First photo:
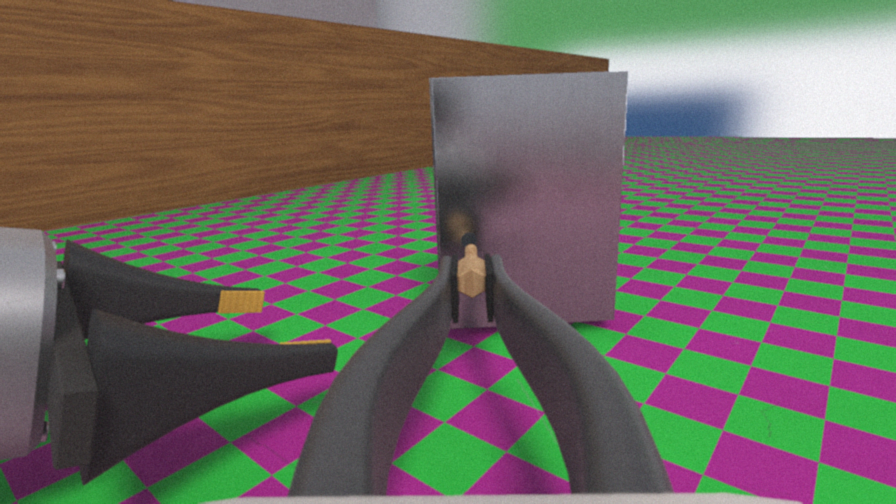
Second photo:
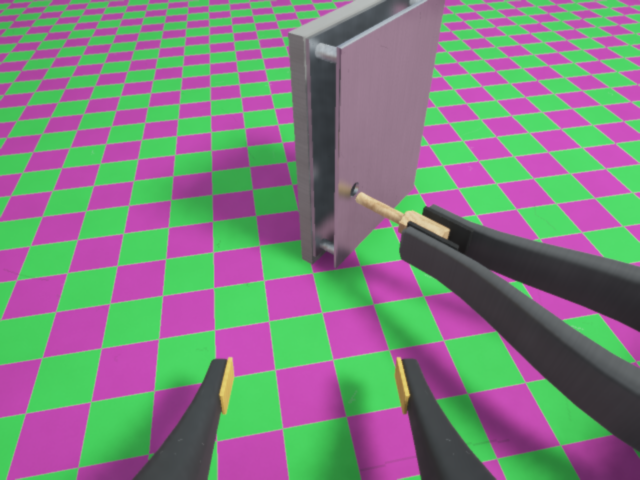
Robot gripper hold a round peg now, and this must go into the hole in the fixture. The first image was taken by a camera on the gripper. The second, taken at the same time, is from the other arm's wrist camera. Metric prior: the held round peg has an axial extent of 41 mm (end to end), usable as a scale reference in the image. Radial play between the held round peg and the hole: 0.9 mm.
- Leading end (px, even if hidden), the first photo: (470, 249)
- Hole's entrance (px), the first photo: (469, 240)
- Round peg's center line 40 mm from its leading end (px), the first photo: (471, 282)
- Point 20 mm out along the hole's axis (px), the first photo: (473, 253)
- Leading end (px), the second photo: (358, 197)
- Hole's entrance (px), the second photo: (354, 189)
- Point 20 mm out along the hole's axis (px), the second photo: (395, 207)
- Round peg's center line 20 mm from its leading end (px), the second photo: (396, 217)
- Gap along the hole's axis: 2 mm
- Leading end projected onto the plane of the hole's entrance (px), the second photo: (355, 195)
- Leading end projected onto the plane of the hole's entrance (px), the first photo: (470, 248)

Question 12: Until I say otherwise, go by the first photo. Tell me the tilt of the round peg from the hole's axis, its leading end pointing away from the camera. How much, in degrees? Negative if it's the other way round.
1

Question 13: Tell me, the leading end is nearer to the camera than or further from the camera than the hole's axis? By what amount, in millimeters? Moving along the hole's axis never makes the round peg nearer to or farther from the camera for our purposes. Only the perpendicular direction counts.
Further, 4 mm

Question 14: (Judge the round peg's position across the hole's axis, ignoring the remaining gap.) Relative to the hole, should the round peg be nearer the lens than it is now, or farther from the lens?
Nearer

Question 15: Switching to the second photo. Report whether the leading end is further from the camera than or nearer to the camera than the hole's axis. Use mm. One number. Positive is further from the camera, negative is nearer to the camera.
3

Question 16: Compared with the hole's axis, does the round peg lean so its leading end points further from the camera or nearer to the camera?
Further

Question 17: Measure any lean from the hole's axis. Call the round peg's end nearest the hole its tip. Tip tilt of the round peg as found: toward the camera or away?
As found, the tip is tilted 3° away from the camera.
